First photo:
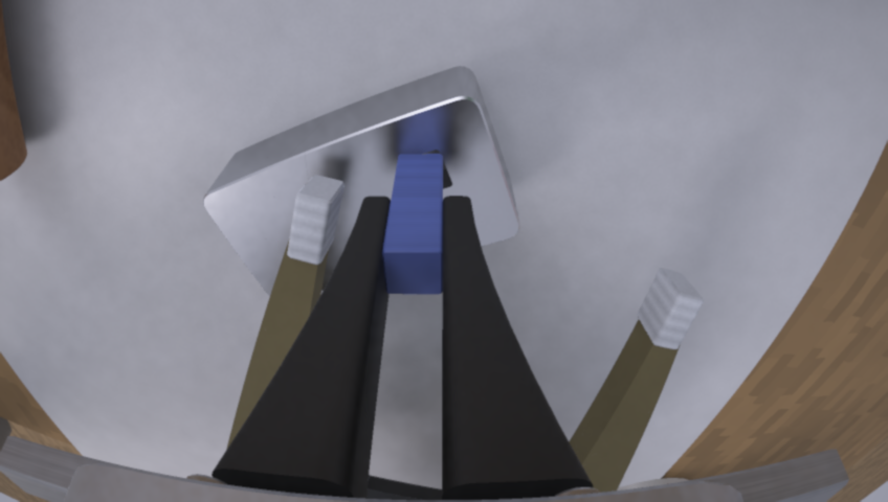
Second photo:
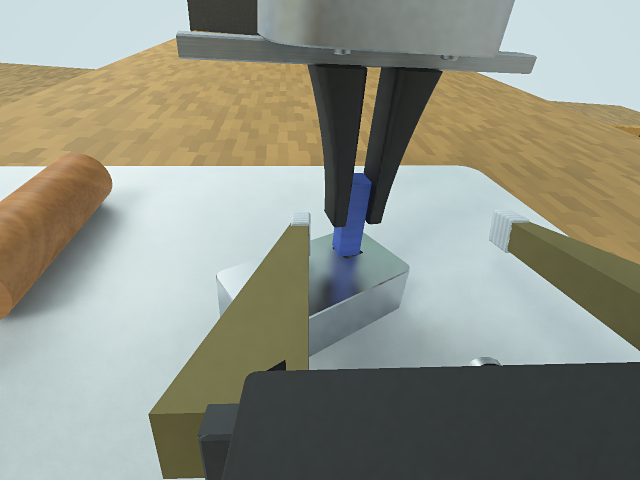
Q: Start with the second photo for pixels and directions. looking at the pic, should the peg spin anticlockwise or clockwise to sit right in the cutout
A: anticlockwise

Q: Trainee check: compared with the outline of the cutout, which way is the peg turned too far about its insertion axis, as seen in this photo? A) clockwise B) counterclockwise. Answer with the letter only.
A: A

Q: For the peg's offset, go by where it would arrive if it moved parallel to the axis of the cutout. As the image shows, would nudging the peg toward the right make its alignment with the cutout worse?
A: No

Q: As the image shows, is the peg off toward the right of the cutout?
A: No
